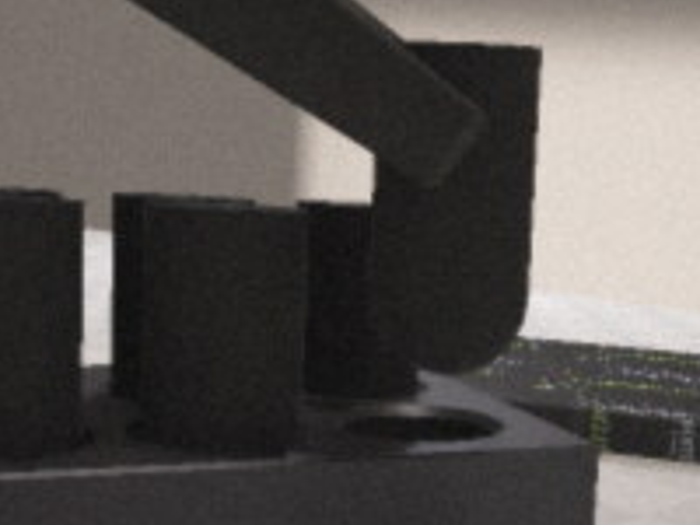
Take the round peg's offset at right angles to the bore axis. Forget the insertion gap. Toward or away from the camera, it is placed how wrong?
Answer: Too much toward the camera
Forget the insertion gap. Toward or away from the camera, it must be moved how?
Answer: Away from the camera
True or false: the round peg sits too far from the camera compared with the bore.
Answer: False
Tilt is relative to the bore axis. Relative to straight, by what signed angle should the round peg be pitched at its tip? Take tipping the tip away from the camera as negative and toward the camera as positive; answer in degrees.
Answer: +3.5°
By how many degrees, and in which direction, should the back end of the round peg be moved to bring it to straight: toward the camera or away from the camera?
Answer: 3.5°, away from the camera
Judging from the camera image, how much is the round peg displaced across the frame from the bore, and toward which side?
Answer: 4.5 mm toward the right
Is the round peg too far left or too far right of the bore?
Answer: right
